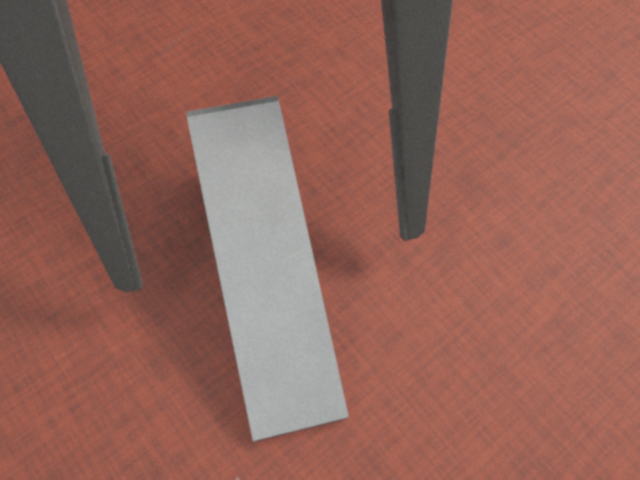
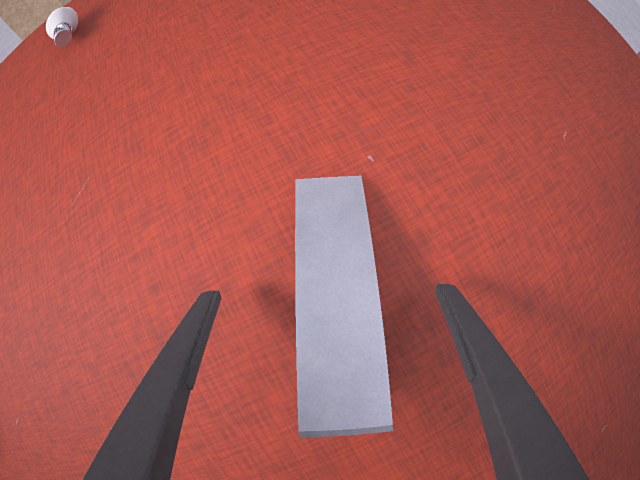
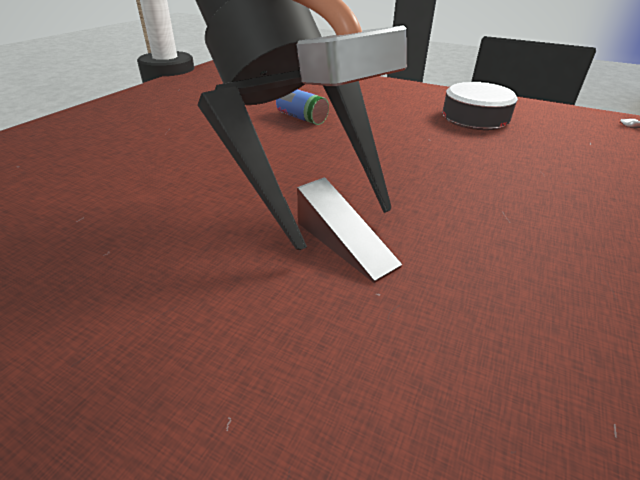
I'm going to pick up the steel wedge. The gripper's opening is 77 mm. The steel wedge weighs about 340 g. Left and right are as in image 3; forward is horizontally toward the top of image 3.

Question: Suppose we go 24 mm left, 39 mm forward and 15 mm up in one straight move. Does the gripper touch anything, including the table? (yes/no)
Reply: no
